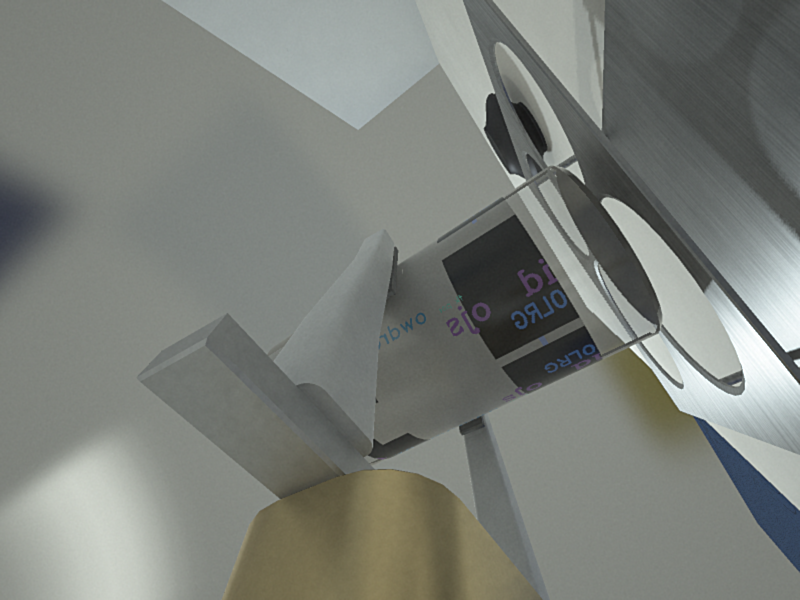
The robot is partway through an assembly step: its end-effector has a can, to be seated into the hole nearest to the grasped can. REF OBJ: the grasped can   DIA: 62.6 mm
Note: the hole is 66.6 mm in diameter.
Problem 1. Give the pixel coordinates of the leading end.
(604, 245)
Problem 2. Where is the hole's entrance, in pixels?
(656, 290)
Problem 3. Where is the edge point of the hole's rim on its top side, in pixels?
(597, 203)
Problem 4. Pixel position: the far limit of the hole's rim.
(634, 293)
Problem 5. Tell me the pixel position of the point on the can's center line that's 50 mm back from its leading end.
(470, 320)
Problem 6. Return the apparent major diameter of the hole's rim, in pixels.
231 px
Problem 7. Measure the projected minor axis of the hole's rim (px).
54 px
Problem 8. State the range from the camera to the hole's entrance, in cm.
14.2 cm
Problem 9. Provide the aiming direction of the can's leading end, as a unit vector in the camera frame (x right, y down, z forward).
[0.81, -0.50, -0.30]
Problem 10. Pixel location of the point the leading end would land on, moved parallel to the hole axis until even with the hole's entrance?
(621, 236)
